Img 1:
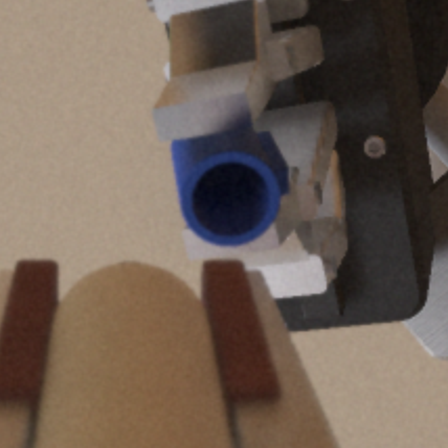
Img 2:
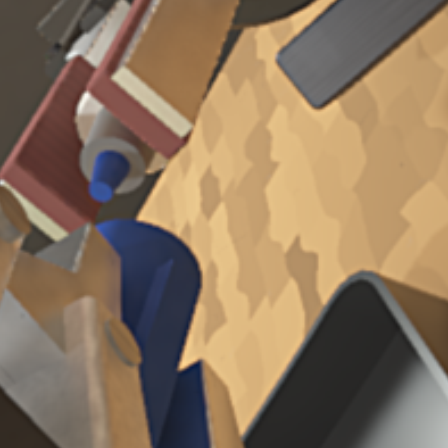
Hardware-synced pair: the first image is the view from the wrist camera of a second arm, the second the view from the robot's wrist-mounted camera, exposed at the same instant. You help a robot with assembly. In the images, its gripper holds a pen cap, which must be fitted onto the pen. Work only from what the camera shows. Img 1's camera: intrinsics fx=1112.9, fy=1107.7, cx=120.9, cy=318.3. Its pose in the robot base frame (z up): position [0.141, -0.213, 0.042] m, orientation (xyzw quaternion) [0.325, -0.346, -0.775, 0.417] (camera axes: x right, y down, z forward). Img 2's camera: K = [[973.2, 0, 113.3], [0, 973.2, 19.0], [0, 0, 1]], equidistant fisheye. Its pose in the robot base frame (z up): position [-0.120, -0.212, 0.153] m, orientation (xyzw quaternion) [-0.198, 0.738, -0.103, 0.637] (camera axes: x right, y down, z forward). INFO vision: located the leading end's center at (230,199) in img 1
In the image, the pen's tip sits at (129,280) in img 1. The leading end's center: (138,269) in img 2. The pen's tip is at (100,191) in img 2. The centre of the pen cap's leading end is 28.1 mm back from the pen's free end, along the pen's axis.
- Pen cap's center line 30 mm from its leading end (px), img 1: (215,152)
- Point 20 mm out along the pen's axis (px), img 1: (128,233)
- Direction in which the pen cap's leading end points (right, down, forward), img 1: [0.00, 0.39, -0.92]
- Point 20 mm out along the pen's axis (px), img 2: (62,275)
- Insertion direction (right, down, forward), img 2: [0.25, -0.43, 0.87]
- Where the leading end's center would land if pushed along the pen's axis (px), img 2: (182,145)
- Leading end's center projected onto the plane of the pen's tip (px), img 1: (249,260)

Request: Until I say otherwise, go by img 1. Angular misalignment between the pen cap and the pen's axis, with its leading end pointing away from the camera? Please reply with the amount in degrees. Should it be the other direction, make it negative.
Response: 0
